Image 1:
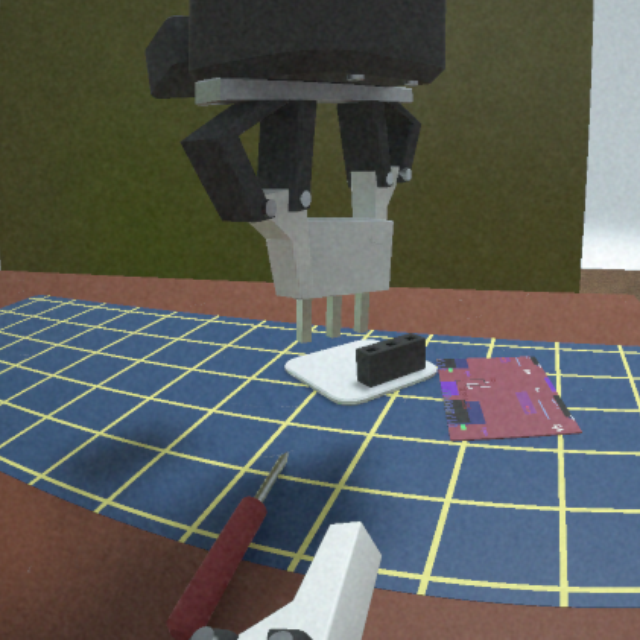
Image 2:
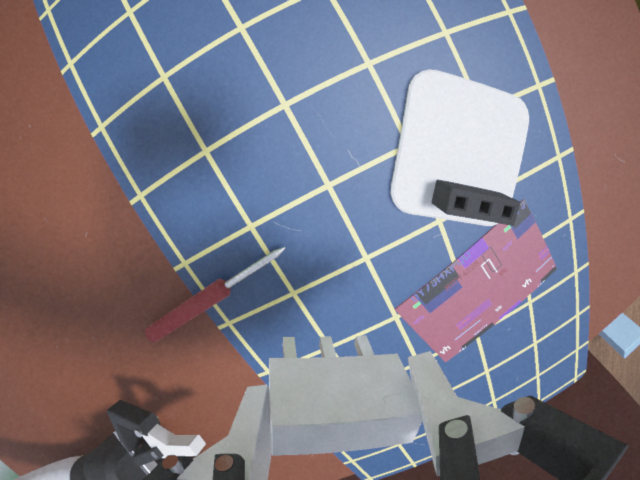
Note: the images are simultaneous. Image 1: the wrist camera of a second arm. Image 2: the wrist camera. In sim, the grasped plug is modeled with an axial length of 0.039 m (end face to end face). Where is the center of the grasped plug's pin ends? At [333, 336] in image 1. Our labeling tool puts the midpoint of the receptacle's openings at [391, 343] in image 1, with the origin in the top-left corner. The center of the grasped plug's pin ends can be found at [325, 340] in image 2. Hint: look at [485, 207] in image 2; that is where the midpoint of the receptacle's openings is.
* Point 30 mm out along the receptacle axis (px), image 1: [390, 282]
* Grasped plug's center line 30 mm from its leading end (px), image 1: [336, 247]
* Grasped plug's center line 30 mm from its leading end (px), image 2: [342, 410]
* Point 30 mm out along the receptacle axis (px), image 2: [527, 233]
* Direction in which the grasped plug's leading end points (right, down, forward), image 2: [-0.14, -0.36, 0.92]
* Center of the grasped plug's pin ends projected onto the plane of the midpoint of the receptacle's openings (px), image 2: [320, 294]
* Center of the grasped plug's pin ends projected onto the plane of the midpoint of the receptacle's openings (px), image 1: [339, 415]
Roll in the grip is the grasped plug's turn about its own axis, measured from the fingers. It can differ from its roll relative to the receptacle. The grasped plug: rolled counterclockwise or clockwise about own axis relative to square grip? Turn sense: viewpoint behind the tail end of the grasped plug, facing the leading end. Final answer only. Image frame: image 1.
Clockwise
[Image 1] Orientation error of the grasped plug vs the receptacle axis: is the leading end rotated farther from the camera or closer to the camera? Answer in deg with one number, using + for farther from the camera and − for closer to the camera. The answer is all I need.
-3.5
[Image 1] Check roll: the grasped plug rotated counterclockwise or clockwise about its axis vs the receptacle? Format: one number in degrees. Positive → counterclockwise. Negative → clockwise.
2.9
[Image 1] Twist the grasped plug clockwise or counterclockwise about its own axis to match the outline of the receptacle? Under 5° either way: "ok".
ok
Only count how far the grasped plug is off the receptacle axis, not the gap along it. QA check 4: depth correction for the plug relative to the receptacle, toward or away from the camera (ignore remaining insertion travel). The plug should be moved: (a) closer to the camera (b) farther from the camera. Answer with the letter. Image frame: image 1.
b
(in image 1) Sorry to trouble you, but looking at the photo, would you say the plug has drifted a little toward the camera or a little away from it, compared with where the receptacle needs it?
toward
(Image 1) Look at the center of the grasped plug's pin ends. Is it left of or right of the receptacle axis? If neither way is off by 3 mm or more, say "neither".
Left
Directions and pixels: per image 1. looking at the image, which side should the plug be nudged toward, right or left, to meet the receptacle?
right
